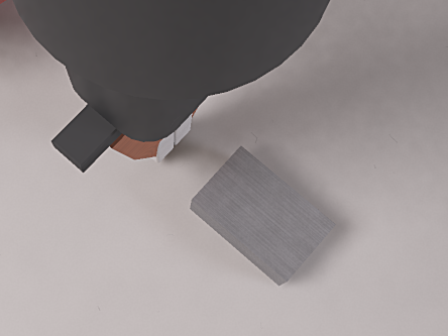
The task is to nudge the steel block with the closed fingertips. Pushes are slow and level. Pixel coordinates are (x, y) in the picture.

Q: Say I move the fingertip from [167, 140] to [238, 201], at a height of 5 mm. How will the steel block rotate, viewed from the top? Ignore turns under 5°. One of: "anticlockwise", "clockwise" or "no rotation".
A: no rotation
